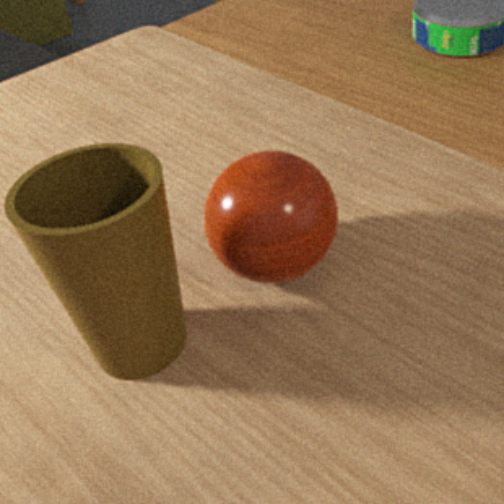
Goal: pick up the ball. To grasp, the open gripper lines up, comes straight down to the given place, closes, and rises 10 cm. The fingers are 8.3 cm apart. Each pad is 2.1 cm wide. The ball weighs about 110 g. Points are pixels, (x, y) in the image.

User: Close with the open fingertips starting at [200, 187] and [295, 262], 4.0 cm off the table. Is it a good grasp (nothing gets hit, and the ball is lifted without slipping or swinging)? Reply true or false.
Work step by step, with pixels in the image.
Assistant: Way in: clear.
The fingers overlap it by 2.9 cm from their tips.
Width at the pads: 6.6 cm
Once gripped, the pads press on it about 15° from head-on.
Weight: about 110 g
Center of mass: [272, 216], 1.6 cm horizontally from the middle of where it's gripped
The pads can hold that.
Answer: true
